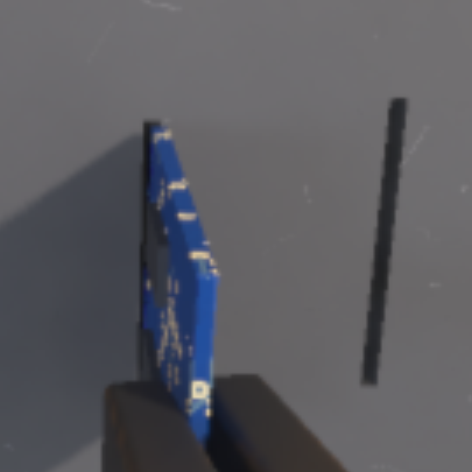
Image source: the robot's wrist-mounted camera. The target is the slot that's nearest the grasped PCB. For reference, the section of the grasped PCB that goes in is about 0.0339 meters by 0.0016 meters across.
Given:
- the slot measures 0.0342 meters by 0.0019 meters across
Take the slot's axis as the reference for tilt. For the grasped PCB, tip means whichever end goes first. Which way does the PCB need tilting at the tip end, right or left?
Left
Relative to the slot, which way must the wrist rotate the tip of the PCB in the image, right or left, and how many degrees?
Left, 9 degrees
